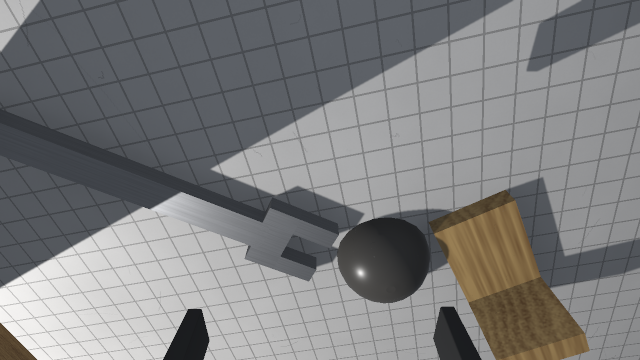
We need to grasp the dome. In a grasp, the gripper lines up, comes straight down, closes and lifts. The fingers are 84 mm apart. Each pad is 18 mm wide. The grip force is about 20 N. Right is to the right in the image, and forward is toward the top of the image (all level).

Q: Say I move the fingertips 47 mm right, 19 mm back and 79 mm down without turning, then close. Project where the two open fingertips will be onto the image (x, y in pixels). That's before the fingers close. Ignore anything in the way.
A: (329, 232) and (470, 231)

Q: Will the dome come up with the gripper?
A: No.

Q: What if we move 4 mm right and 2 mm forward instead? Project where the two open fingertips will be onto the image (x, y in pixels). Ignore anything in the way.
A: (214, 321) and (447, 319)

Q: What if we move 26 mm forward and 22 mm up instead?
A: (166, 332) and (477, 329)

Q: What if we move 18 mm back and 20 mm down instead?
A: (225, 314) and (416, 313)

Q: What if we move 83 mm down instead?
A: (247, 201) and (392, 200)

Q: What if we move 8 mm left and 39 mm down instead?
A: (212, 252) and (394, 251)

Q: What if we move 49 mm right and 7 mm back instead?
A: (339, 337) and (563, 335)

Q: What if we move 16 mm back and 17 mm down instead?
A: (223, 316) and (418, 315)

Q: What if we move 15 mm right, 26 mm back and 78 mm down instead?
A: (275, 242) and (414, 241)
